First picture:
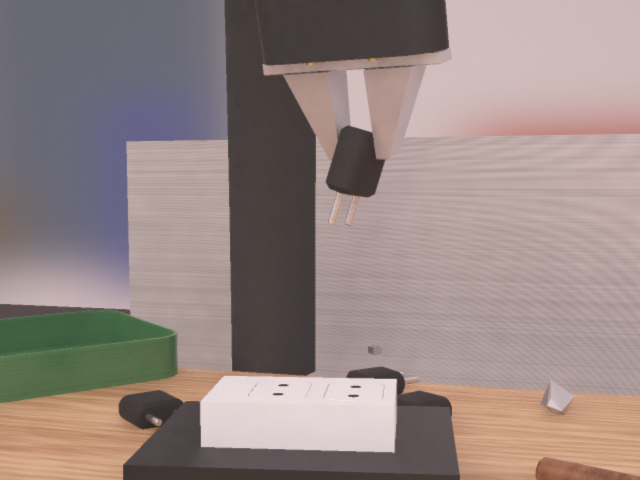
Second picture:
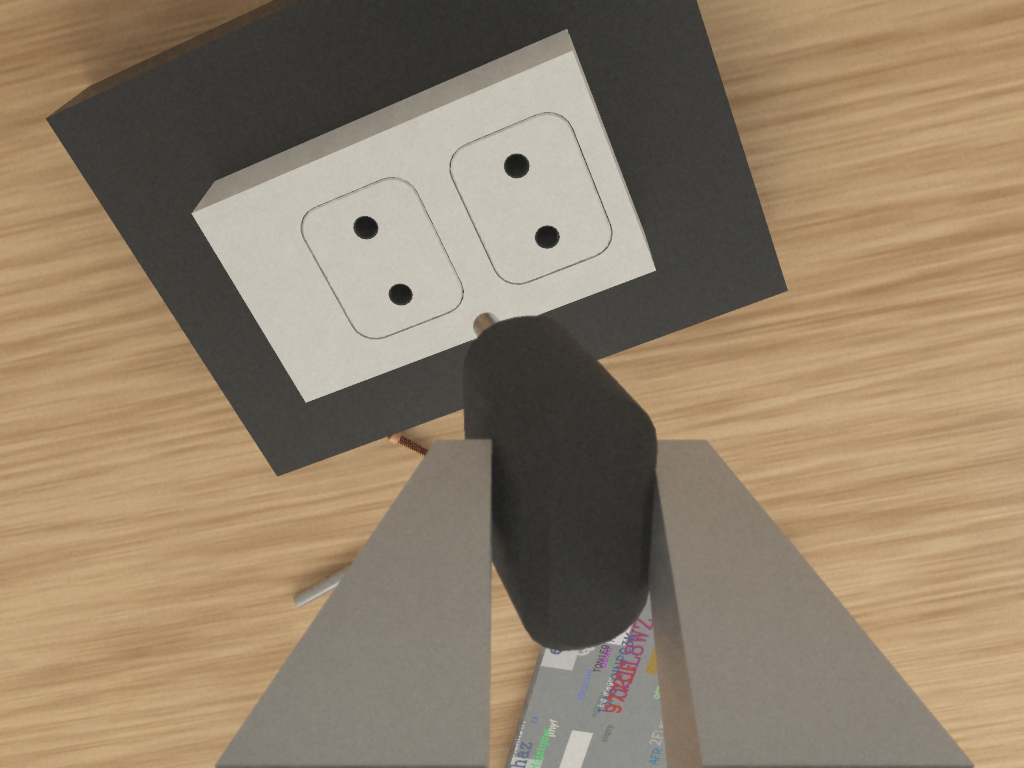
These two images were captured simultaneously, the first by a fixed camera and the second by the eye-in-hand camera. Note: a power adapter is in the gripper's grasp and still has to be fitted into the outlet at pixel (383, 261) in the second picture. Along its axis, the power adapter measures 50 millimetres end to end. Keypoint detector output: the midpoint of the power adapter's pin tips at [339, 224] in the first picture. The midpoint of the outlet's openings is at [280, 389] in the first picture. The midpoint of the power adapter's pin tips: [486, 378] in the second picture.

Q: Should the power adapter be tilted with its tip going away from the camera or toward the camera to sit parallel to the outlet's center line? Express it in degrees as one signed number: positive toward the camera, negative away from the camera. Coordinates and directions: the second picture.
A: 8
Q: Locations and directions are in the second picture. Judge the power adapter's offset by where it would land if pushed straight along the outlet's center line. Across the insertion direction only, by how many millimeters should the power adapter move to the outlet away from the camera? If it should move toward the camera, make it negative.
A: +21.1 mm
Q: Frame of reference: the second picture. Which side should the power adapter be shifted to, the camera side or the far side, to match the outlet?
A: The far side, 21.1 mm.
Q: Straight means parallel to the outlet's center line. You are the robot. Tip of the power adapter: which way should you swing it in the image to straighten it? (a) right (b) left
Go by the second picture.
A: a
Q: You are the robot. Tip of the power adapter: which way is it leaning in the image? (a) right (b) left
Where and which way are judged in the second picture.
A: b
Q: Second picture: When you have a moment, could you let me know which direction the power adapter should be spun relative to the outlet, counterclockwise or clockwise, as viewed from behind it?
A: Counterclockwise
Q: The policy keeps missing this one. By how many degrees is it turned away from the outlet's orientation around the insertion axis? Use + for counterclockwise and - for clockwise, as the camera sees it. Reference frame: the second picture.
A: -23°
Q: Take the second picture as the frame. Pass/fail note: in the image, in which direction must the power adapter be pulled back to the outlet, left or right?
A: Left
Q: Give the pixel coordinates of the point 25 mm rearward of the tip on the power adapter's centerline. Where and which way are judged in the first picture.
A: [353, 178]
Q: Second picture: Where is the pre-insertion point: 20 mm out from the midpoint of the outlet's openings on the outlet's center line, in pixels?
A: [374, 297]
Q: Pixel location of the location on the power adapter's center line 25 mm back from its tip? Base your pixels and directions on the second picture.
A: [533, 448]
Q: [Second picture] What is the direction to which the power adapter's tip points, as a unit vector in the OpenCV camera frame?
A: [-0.28, -0.41, 0.87]
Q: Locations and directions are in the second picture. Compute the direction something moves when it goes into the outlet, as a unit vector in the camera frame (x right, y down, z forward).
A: [0.00, -0.50, 0.86]
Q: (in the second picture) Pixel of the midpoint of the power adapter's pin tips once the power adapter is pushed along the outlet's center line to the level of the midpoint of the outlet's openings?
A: [492, 195]
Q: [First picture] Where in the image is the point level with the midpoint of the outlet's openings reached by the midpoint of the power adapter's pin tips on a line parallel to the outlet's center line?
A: [340, 388]
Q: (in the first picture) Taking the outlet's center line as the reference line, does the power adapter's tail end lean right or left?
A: right
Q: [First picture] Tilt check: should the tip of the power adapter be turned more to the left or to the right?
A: right
